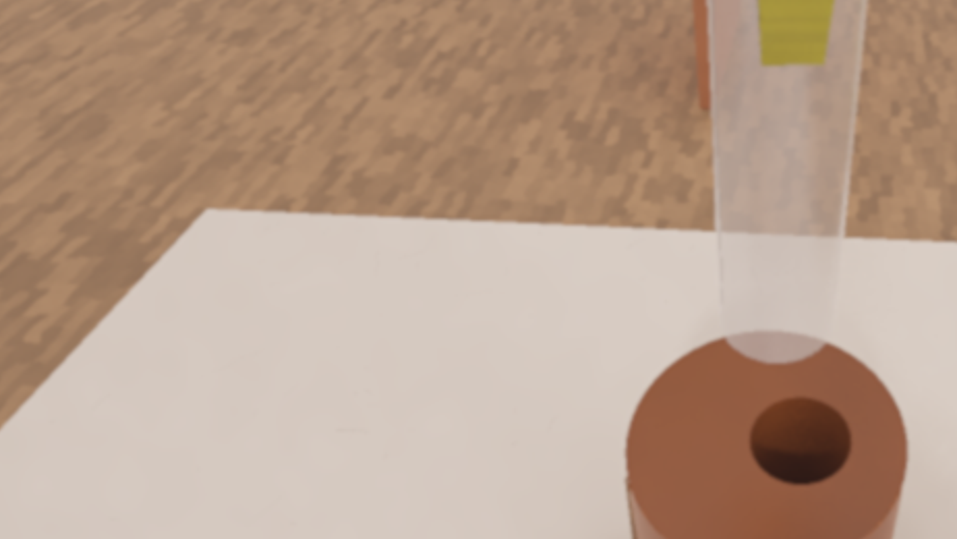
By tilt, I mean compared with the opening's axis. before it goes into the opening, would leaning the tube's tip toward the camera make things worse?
no
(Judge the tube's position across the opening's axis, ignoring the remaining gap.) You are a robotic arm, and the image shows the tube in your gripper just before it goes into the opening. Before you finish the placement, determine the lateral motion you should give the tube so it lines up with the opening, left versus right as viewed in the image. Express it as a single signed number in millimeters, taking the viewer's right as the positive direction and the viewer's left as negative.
+7.5 mm
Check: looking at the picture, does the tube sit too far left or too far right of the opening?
Too far left
